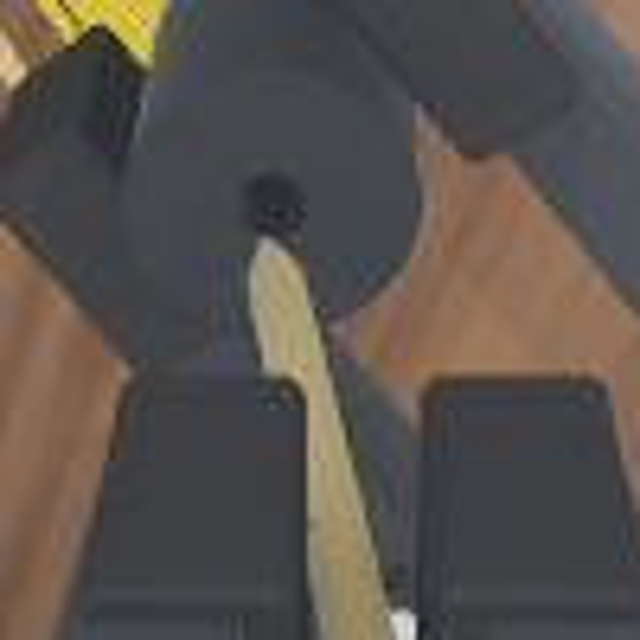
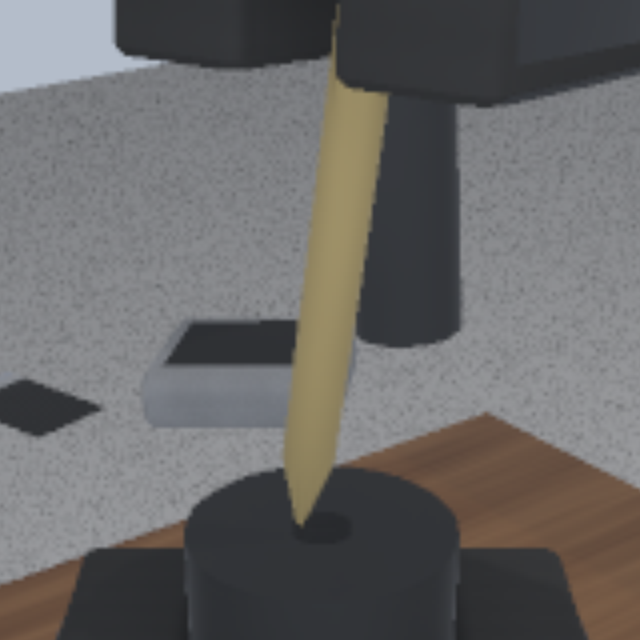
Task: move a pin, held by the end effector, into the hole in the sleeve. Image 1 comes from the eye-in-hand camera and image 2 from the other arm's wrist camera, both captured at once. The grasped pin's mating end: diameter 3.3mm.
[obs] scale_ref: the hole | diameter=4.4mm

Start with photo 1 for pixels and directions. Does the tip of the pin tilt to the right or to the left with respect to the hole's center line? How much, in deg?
left, 9°

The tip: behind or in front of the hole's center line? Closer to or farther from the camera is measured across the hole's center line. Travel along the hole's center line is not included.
behind

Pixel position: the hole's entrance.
[272, 206]

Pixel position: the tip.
[265, 239]

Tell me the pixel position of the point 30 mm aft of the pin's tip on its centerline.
[335, 540]

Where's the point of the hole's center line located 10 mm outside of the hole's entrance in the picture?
[266, 290]

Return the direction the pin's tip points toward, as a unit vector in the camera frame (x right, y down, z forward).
[-0.13, -0.53, 0.84]

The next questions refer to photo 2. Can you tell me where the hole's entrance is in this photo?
[321, 527]

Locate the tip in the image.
[299, 522]

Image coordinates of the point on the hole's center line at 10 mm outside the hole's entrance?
[321, 388]

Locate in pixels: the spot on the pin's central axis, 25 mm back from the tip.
[350, 148]

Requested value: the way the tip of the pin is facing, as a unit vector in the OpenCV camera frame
[-0.11, 0.83, 0.55]

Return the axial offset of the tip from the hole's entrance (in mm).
1.0 mm

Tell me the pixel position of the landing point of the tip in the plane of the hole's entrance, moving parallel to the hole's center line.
[300, 536]

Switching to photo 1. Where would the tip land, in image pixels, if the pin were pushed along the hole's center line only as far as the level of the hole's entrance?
[266, 231]

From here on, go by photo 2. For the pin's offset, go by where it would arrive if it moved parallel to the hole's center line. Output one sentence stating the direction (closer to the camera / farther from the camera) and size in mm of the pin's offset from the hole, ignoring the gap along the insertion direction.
The pin is 1.1 mm closer to the camera.

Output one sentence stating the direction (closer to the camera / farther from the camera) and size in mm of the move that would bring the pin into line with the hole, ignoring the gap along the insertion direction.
Move it 1.1 mm farther from the camera.

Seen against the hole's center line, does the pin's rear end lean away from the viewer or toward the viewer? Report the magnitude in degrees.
toward, 6°

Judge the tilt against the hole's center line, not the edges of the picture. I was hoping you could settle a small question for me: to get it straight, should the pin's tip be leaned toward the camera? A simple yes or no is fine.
Yes

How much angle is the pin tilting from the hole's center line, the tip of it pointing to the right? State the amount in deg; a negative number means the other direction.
-7
